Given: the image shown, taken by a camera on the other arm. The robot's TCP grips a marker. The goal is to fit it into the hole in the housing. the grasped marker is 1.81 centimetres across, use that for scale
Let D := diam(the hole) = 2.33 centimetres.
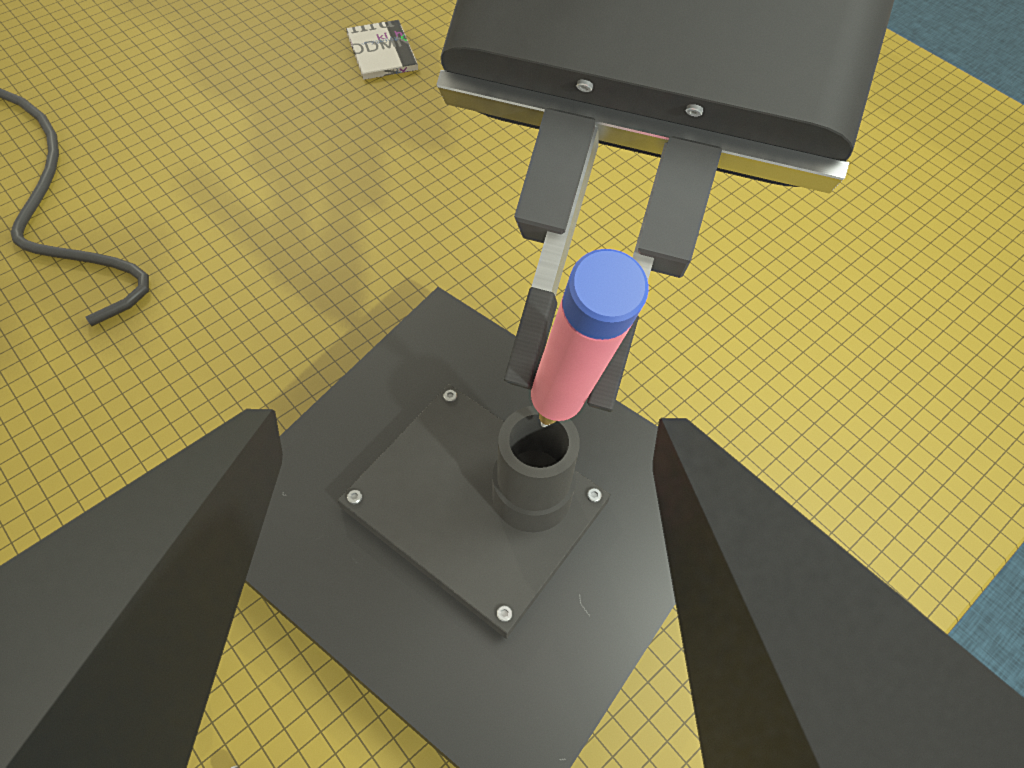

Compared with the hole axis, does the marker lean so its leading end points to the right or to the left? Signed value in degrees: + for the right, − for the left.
-5
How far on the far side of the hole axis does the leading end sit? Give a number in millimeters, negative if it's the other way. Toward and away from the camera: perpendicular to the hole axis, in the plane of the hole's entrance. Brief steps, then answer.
Leading end at x=543, y=424, hole at x=539, y=440
Gap along the axis ≈ 2.8 mm
Pushed straight in, it lands at x=543, y=428
Its miss has a component of 12.9 px further from the camera
Scale that way ≈ 2.27 px/mm
Offset = 12.9 / 2.27 = 5.7 mm
=> 5.7
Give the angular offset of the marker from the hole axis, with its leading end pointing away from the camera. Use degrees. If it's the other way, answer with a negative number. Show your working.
If it were straight, the marker would be seen about 29° from end-on
It's seen about 16° from end-on
Its tail end leans 29 - 16 = 13° nearer to the camera, so its leading end points further from the camera
=> 13
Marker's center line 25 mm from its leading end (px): x=551, y=407
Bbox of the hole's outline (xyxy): [509, 414, 569, 467]
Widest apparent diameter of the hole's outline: 60 px
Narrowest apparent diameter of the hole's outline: 53 px
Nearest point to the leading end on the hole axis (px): x=539, y=437
